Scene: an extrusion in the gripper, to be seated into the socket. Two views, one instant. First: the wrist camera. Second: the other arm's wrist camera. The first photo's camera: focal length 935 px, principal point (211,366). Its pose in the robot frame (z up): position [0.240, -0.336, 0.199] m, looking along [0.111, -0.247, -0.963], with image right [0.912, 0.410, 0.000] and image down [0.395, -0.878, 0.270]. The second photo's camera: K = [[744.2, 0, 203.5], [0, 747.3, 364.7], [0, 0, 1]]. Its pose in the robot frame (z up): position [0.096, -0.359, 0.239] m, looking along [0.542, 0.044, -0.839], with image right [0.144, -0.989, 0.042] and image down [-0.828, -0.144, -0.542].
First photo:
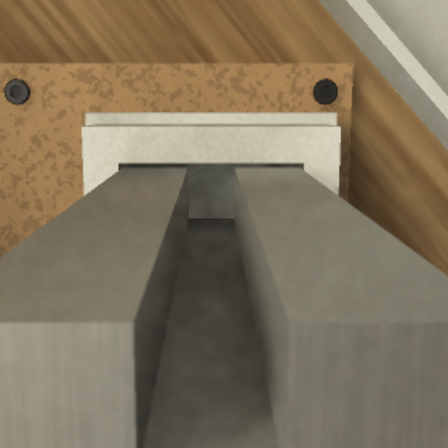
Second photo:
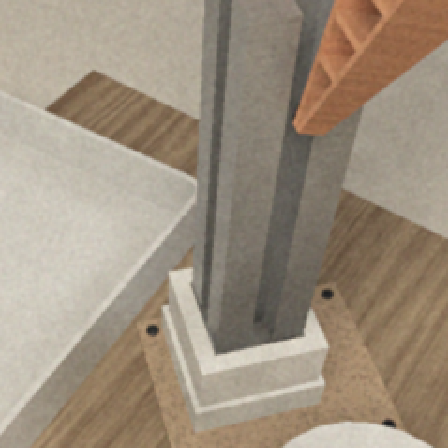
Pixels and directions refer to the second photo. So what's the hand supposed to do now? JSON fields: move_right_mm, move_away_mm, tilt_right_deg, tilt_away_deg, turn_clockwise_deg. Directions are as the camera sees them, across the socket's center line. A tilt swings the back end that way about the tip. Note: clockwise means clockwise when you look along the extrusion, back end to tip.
{"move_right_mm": 0.0, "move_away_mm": 0.0, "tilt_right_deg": 0, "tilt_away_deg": 0, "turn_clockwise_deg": 0}
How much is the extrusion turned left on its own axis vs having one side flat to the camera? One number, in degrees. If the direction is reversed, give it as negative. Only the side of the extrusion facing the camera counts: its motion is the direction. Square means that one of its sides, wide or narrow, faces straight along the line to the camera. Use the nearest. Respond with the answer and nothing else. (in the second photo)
-24.4
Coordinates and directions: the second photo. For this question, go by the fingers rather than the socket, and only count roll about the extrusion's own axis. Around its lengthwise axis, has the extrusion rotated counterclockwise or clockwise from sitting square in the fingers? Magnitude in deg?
0.0°
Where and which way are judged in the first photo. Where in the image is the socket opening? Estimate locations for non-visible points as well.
(211,256)
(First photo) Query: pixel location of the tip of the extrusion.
(211,256)
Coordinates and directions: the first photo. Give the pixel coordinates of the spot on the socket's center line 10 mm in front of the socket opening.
(211,265)
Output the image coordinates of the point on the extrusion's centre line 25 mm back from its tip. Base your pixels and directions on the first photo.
(211,283)
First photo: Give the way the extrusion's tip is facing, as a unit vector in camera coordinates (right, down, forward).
[0.00, -0.27, 0.96]
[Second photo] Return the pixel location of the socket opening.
(246,308)
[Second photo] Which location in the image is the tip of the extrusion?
(246,307)
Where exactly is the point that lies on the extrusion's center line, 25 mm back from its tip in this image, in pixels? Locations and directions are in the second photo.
(253,258)
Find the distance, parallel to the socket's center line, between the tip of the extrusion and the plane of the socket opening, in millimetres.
0.6 mm
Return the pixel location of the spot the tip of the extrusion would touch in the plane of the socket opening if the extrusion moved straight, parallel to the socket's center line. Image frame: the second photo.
(246,308)
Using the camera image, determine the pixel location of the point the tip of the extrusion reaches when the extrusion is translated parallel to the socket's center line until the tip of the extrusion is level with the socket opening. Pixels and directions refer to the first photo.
(211,256)
